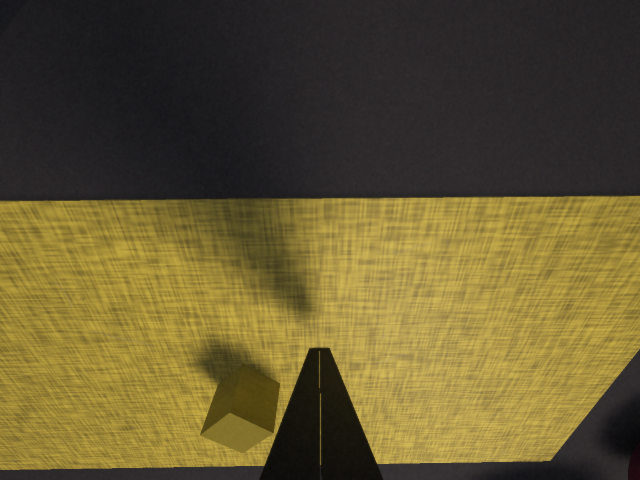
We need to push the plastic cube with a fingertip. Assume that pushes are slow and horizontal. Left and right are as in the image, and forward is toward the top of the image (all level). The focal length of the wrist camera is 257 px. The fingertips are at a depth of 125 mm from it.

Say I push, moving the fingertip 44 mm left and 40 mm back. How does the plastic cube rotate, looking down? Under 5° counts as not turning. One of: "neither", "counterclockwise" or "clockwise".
counterclockwise
